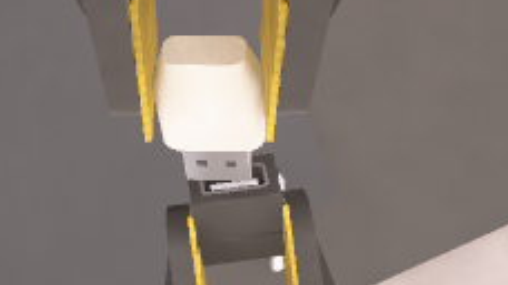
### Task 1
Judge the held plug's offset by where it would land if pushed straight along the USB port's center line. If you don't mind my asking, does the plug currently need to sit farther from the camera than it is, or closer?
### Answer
farther

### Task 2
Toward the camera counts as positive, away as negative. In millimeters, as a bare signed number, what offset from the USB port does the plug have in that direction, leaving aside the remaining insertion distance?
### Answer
7.0

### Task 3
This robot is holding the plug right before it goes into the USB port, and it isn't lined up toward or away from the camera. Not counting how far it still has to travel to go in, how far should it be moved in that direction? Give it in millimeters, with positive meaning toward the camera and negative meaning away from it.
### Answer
-7.0 mm

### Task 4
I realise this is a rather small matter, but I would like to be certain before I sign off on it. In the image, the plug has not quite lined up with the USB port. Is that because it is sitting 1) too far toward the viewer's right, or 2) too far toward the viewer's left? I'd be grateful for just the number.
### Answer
2

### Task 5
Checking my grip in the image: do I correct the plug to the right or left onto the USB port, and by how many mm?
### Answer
Right, 2.5 mm

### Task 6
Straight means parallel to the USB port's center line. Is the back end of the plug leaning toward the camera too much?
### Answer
Yes

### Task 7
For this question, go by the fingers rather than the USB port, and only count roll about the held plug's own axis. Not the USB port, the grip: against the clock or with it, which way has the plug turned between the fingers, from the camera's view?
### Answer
with

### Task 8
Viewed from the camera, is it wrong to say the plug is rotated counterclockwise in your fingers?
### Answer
Yes

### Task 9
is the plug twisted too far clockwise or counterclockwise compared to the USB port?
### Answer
clockwise

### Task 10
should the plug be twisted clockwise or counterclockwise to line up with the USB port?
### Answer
counterclockwise
